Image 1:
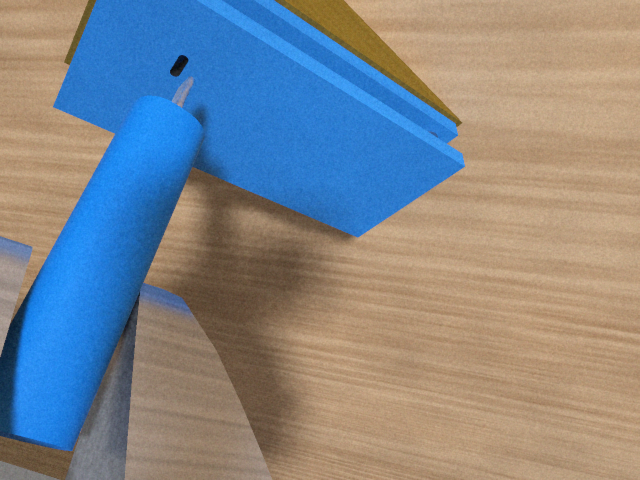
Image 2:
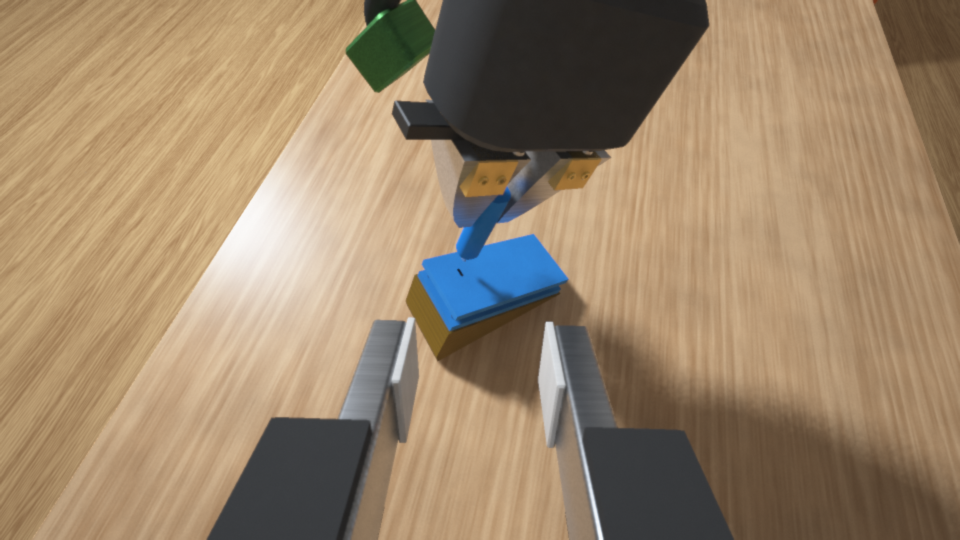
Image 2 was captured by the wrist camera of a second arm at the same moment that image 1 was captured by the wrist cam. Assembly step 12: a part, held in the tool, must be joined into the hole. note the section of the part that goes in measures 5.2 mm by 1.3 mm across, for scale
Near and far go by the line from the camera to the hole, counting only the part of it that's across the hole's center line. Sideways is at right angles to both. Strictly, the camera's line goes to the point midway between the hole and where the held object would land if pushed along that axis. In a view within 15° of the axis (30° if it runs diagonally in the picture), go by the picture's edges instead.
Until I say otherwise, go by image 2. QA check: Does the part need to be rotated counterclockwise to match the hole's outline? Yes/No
Yes
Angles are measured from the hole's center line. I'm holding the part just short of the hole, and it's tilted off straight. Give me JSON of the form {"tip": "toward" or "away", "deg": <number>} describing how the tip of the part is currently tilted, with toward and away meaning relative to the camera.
{"tip": "away", "deg": 12}
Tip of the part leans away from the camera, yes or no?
Yes
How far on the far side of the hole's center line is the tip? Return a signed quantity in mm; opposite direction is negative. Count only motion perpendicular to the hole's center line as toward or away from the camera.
3
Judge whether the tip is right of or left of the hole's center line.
left
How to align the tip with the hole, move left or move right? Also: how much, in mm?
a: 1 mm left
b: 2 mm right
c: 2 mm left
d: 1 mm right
b
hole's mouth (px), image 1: (179, 66)
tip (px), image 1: (186, 84)
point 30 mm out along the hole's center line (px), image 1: (152, 185)
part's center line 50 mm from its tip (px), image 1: (62, 340)
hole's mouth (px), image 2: (460, 272)
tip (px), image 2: (462, 258)
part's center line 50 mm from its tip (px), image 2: (488, 207)
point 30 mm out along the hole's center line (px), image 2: (476, 237)
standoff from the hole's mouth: 8 mm
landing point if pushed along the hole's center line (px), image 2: (458, 267)
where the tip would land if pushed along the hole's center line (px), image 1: (192, 56)
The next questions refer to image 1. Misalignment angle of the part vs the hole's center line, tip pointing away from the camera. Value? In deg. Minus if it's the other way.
-6
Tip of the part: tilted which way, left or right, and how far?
10° to the right
